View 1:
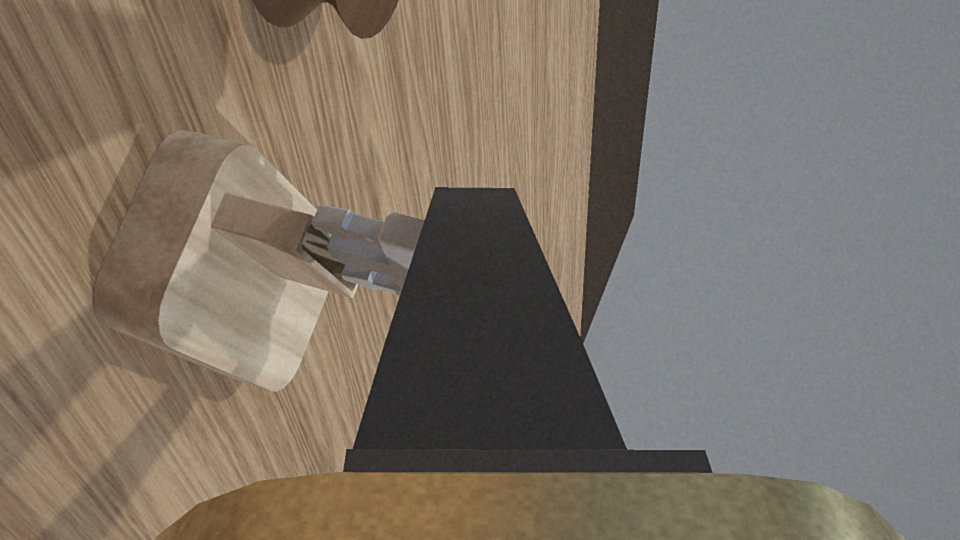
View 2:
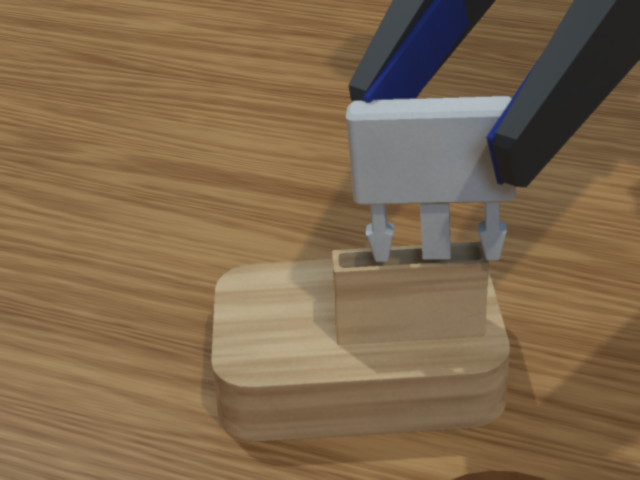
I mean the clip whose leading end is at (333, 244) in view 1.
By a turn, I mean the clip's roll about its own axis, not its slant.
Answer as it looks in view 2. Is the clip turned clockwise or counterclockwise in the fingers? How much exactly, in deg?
Counterclockwise, 31°
